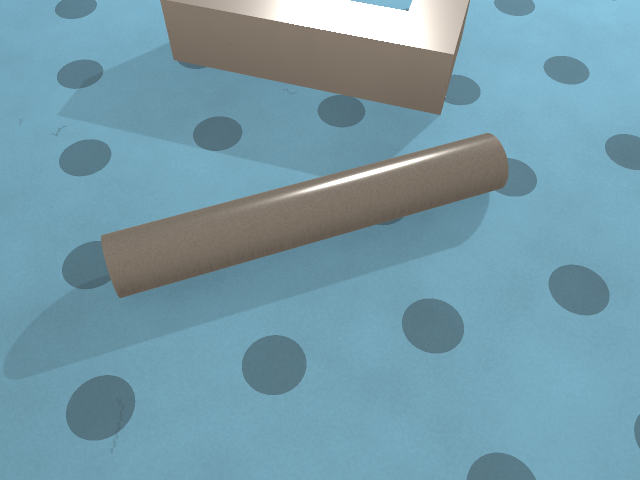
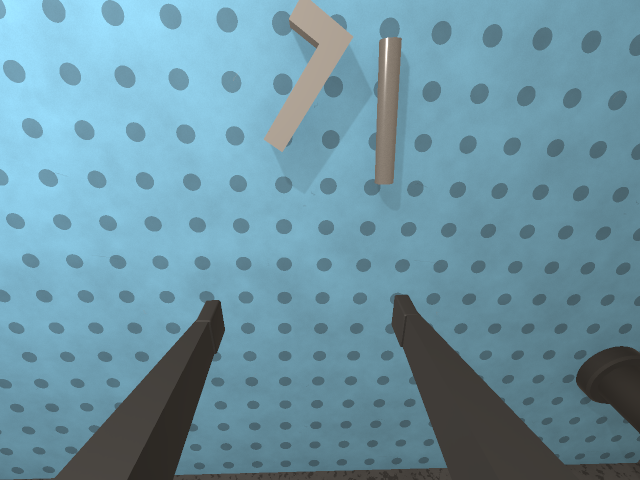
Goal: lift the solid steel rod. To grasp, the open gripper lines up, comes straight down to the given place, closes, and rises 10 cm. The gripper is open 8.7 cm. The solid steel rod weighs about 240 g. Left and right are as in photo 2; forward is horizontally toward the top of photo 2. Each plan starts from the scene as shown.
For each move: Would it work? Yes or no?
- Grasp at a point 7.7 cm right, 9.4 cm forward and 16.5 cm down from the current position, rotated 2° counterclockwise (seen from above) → Yes
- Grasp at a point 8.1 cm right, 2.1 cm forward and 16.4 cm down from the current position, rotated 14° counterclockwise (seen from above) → No
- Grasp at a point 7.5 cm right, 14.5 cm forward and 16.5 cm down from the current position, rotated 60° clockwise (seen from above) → No
